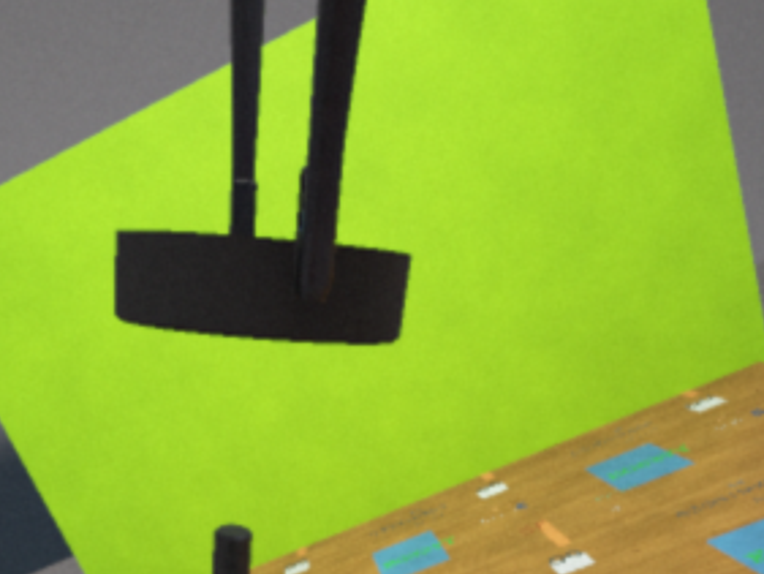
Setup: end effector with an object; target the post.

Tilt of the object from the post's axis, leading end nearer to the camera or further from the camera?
Nearer

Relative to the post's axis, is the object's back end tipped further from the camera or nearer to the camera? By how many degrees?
Further, 3.6°

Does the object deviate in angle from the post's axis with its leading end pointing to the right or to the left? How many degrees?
Left, 1.4°

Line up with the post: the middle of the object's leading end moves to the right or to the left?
Left

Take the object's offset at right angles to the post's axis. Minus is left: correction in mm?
-2 mm
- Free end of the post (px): x=233, y=530
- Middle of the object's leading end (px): x=257, y=329
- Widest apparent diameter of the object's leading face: 284 px
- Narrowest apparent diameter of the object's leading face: 18 px
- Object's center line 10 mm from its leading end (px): x=262, y=263
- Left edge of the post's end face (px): x=216, y=529
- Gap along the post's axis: 35 mm
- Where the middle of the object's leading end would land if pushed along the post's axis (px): x=245, y=529
